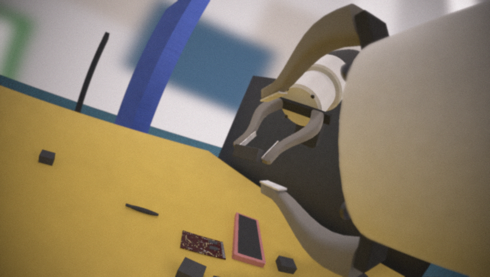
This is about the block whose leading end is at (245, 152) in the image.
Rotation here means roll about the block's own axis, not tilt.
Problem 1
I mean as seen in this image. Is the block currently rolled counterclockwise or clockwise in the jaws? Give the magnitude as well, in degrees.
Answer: 12° counterclockwise
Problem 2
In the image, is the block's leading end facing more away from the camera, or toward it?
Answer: toward
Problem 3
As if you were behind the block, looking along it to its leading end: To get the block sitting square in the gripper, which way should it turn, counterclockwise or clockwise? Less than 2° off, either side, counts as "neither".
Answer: counterclockwise
